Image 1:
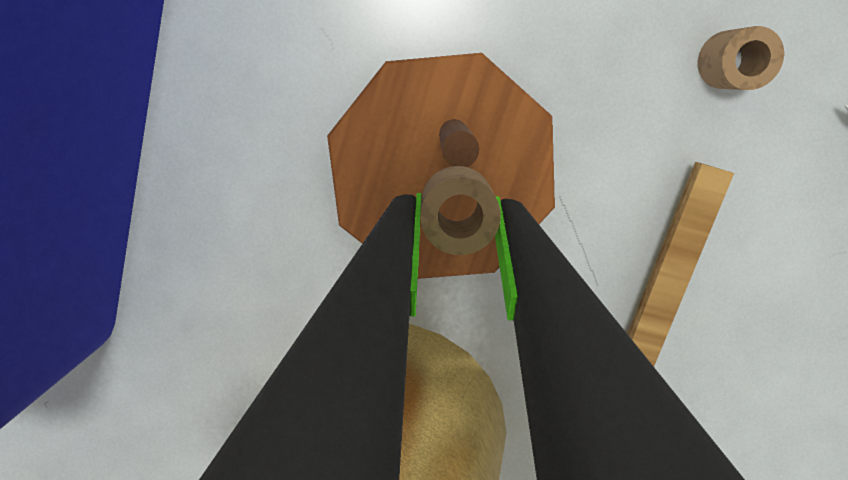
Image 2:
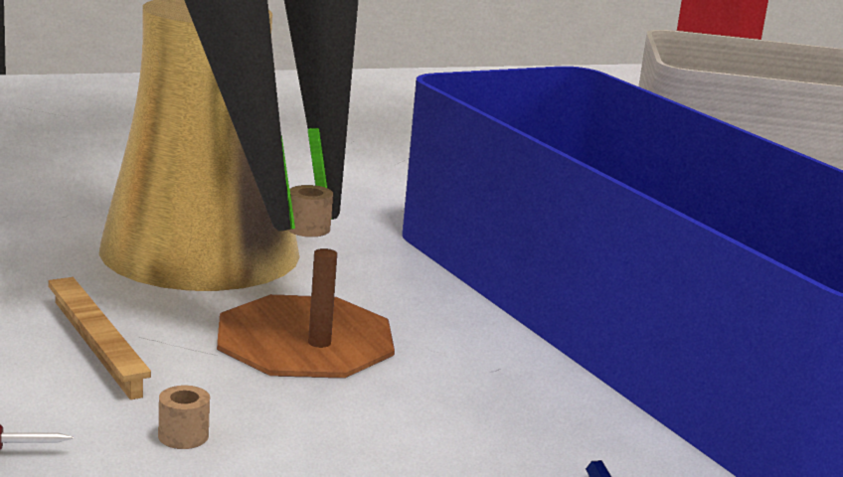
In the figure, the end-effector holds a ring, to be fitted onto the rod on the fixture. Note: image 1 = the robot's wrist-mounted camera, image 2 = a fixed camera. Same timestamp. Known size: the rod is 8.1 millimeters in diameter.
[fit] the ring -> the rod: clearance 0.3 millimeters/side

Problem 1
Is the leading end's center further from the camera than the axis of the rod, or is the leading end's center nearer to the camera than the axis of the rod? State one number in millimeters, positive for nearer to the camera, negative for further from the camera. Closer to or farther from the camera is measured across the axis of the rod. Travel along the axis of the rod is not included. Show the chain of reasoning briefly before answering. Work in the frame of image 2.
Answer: Leading end at [308, 229], rod at [325, 252]
Gap along the axis ≈ 5.0 mm
Pushed straight on, it lands at [307, 242]
Its miss has a component of 8.6 px further from the camera
Scale that way ≈ 1.07 px/mm
Offset = 8.6 / 1.07 = 8.0 mm
Answer: -8.0
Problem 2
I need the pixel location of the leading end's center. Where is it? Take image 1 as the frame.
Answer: [457, 201]
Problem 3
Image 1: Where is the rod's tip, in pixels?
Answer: [460, 149]
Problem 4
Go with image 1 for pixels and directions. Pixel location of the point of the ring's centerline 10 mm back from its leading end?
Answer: [459, 212]
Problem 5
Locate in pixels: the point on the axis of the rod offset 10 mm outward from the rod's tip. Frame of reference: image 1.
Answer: [463, 156]
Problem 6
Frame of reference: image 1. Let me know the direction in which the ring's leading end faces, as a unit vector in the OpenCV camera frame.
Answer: [0.00, -0.26, 0.96]
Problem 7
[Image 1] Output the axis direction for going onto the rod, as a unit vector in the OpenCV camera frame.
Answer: [0.00, -0.26, 0.96]
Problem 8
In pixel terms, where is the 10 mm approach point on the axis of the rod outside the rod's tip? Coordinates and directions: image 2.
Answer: [327, 225]
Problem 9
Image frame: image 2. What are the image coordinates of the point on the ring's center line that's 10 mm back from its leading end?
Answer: [310, 202]
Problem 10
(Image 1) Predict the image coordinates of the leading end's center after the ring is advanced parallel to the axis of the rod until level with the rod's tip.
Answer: [456, 196]
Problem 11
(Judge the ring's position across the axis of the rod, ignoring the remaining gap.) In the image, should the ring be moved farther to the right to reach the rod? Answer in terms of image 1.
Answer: Yes
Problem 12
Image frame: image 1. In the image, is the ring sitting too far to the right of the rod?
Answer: No
